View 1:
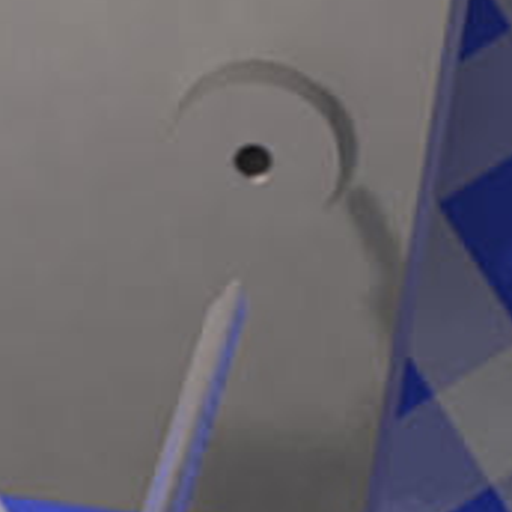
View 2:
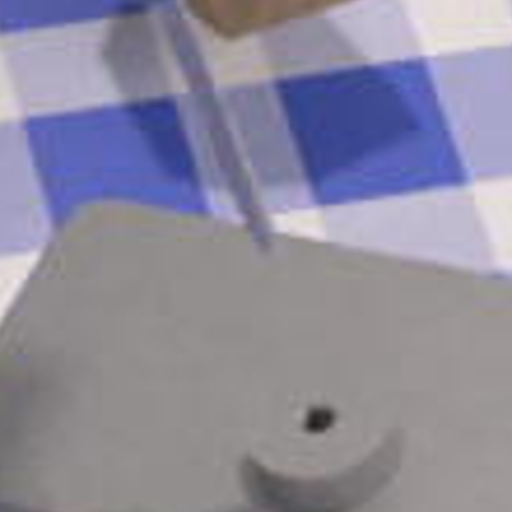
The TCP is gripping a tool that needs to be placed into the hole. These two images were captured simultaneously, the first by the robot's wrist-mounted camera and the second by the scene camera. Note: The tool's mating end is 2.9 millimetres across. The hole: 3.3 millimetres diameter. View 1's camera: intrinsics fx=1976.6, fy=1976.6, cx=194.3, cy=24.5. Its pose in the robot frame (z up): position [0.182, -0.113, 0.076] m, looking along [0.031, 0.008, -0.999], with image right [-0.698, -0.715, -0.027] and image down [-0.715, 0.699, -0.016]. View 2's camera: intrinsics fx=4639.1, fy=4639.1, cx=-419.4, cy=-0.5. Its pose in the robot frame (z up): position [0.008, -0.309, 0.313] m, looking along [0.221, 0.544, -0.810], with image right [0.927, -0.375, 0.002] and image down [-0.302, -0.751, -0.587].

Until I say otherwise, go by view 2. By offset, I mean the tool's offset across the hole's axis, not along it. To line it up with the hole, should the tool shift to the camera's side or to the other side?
the other side
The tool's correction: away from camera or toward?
Away from the camera.
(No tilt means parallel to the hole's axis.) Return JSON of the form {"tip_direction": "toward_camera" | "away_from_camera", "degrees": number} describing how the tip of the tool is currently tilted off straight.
{"tip_direction": "toward_camera", "degrees": 11}
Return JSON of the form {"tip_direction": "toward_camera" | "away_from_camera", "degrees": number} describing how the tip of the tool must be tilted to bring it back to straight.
{"tip_direction": "away_from_camera", "degrees": 11}
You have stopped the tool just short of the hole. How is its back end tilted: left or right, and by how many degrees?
Left, 2°
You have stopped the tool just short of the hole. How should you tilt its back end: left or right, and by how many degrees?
Right, 2°
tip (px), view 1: (238, 281)
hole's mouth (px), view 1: (253, 163)
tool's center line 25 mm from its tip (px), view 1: (171, 491)
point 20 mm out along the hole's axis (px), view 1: (241, 264)
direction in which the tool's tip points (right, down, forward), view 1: [0.21, -0.48, 0.85]
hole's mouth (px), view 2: (317, 418)
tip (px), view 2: (274, 260)
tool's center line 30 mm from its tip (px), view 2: (179, 27)
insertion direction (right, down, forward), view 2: [0.33, 0.70, 0.64]
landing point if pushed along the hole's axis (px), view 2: (329, 420)
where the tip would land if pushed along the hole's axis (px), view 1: (253, 149)
